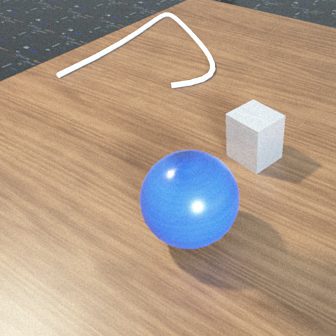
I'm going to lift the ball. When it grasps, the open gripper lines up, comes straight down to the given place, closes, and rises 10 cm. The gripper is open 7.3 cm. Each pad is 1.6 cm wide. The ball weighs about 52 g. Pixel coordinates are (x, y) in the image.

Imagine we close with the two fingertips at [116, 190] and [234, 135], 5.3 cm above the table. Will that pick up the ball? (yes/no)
no
